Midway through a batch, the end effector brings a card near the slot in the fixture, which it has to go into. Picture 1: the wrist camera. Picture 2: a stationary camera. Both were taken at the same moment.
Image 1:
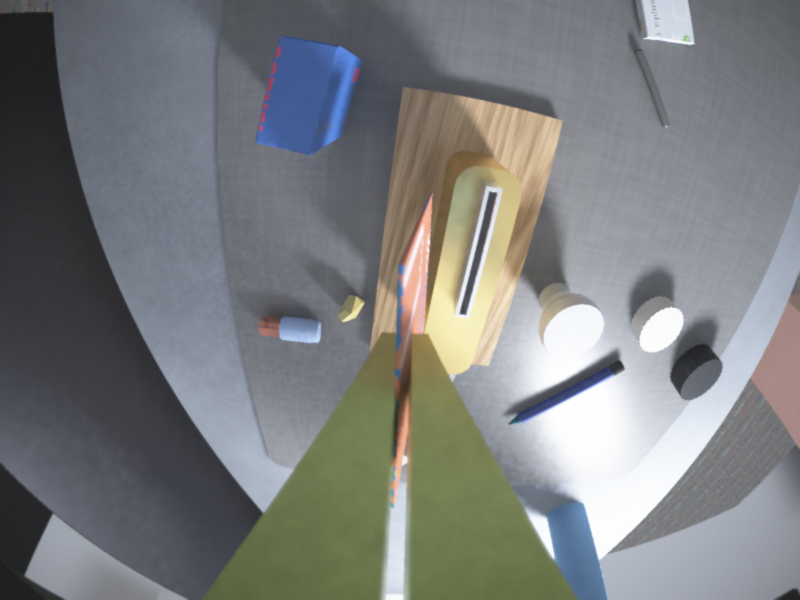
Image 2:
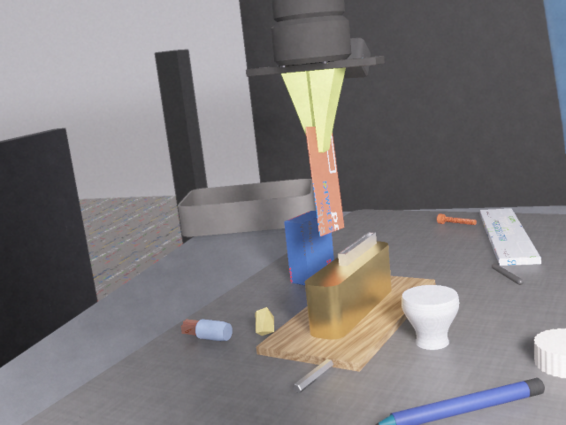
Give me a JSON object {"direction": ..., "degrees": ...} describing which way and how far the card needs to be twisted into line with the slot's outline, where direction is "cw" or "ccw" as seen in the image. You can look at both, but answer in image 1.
{"direction": "cw", "degrees": 6}

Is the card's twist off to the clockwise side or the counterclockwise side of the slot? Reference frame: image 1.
counterclockwise

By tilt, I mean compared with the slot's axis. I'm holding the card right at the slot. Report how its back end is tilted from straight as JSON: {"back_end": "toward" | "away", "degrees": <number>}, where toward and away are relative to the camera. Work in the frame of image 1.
{"back_end": "toward", "degrees": 10}

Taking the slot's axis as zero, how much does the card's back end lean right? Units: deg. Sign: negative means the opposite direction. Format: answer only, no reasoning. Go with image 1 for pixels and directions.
-3

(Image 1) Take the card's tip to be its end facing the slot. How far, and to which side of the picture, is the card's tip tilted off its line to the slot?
3° to the right

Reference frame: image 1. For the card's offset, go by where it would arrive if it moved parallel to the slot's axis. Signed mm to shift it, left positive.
-20 mm

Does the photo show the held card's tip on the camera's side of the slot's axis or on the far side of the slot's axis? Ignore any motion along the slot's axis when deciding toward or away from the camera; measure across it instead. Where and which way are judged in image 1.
camera's side

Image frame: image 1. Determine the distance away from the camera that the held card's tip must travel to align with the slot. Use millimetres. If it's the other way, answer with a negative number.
6
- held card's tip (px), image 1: [427, 264]
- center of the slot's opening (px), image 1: [477, 257]
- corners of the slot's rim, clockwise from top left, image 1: [489, 191], [497, 192], [466, 314], [459, 313]
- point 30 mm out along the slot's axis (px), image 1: [491, 296]
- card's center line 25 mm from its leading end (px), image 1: [422, 287]
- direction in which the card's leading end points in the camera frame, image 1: [0.13, -0.39, 0.91]
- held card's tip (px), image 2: [332, 231]
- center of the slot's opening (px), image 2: [357, 242]
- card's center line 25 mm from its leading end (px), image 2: [328, 201]
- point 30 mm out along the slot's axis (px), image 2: [354, 206]
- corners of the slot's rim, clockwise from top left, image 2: [340, 253], [369, 232], [373, 232], [344, 253]
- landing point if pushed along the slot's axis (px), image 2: [333, 241]
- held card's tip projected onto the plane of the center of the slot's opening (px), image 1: [426, 254]

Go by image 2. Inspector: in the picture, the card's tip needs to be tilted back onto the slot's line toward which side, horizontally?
Left

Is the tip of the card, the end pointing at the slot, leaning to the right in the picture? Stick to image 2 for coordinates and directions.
Yes
